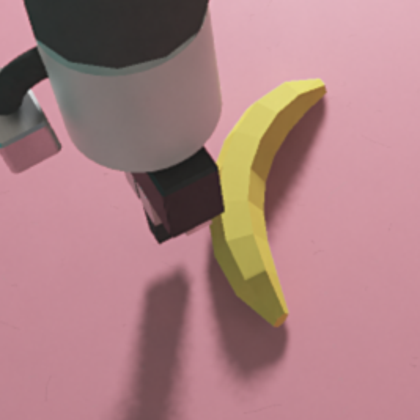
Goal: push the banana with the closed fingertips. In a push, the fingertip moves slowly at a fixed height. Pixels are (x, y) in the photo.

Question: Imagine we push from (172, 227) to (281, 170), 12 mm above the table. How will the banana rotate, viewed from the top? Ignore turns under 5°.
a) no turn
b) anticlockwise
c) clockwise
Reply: b
